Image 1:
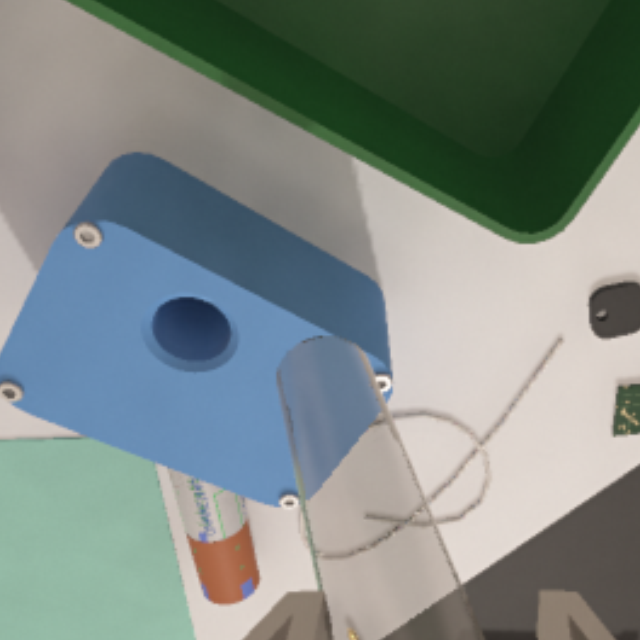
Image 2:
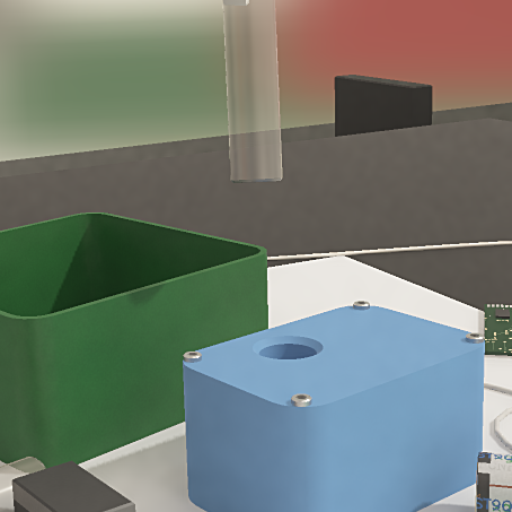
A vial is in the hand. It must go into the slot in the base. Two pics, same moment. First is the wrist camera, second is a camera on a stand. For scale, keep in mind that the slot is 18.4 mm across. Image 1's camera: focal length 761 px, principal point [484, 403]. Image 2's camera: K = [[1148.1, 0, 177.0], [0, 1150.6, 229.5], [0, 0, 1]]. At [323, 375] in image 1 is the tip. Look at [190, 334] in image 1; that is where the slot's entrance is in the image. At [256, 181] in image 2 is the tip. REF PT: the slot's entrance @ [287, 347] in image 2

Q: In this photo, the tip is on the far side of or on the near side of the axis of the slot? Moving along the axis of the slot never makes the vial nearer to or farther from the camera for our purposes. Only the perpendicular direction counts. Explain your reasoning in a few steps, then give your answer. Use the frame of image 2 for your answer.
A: Image 2: tip at [256, 181], slot at [287, 347]
Image 1: tip at [323, 375], slot at [190, 334]
Let g be the gap along the axis, d the offset away from image 2's camera, and s the offset to the right in image 2
s ≈ -8.9 mm
In image 2 it looks 55.7 mm out along the axis: 0.94 g + 0.33 d = 55.7
In image 1 it looks 24.3 mm across the axis (right is positive): 0.8 d + 0.6 s = 24.3
Solving: g = 46.2 mm, d = 37.0 mm
=> far side
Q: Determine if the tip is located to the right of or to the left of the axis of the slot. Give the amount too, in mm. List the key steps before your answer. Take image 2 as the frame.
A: Tip at [256, 181], slot at [287, 347]
Gap along the axis ≈ 46.2 mm
Pushed straight in, it lands at [260, 312]
Its miss has a component of 26.9 px left
Scale that way ≈ 3.02 px/mm
Offset = 26.9 / 3.02 = 8.9 mm
=> 8.9 mm left
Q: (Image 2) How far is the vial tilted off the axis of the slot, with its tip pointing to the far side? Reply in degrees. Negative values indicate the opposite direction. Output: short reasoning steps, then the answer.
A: If it were straight, the vial would be seen about 79° from end-on
It's seen about 89° from end-on
Its rear end leans 89 - 79 = 10° to the far side, so its tip points to the near side
=> -10
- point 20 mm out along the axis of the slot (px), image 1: [176, 380]
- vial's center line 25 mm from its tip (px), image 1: [347, 450]
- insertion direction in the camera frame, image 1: [-0.15, -0.59, 0.79]
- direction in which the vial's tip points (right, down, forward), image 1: [-0.32, -0.52, 0.79]
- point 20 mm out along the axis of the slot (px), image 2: [286, 286]
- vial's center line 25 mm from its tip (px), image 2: [253, 107]
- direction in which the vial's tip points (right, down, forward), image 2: [0.05, 1.00, 0.06]
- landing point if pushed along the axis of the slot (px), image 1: [326, 265]
